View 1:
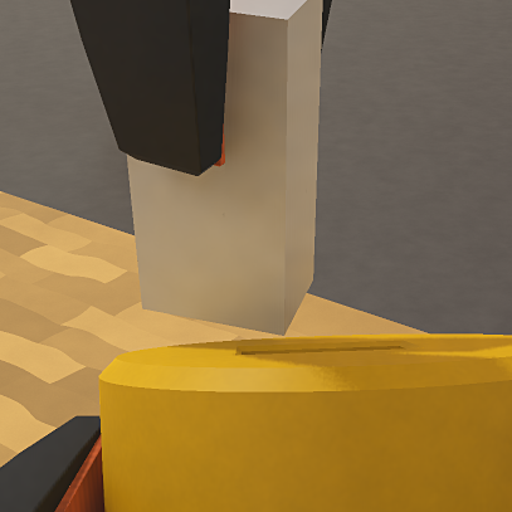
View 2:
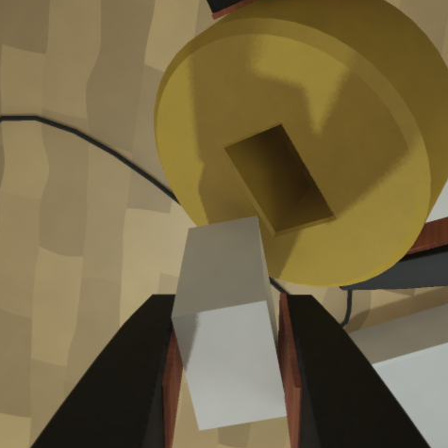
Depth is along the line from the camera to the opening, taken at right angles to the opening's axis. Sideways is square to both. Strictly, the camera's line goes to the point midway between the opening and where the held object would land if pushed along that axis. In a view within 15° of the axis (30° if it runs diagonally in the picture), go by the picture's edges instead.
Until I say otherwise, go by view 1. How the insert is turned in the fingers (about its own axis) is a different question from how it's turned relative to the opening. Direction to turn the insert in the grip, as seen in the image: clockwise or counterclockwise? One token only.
clockwise
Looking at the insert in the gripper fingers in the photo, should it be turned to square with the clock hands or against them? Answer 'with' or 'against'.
with
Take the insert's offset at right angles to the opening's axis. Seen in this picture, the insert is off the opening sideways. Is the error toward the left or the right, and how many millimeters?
Toward the left, 12 mm
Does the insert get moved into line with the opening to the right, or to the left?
right
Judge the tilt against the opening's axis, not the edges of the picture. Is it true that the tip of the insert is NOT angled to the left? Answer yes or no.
no
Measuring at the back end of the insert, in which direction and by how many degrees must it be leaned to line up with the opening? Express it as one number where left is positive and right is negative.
+2°
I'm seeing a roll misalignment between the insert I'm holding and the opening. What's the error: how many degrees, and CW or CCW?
20° CW
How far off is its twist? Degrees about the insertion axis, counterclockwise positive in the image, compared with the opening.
-20
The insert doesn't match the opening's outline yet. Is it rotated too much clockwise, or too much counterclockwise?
It's rotated too much clockwise.
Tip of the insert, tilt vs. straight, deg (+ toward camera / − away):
-34°
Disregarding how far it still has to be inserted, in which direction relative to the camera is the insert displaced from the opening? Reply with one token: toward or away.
away
